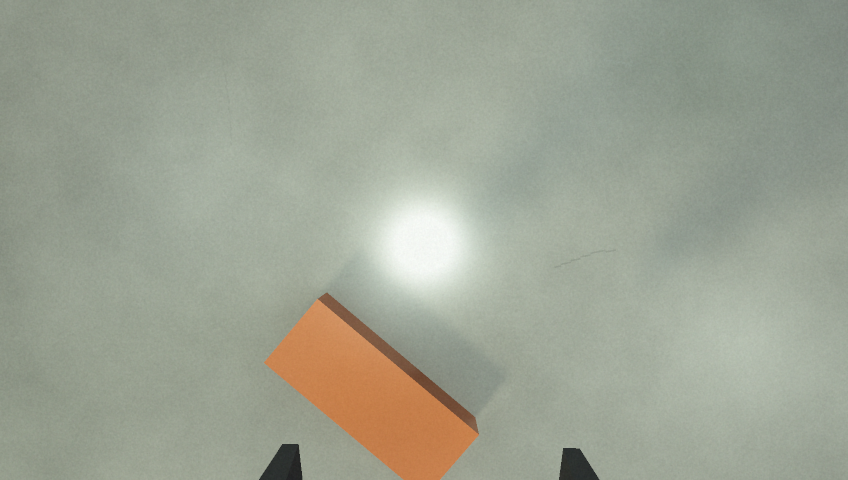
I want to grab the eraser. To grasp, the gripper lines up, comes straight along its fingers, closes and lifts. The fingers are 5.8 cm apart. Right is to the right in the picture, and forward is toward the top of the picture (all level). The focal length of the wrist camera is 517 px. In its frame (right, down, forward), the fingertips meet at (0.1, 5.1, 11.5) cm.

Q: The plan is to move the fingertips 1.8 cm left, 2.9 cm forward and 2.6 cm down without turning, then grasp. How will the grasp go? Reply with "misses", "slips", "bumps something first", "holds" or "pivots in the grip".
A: misses

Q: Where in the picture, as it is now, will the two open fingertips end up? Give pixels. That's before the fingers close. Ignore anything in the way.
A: (258, 312) and (471, 314)

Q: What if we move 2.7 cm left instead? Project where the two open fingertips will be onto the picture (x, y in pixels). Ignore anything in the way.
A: (180, 463) and (438, 467)

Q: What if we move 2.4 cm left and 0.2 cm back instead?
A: (195, 472) and (453, 476)
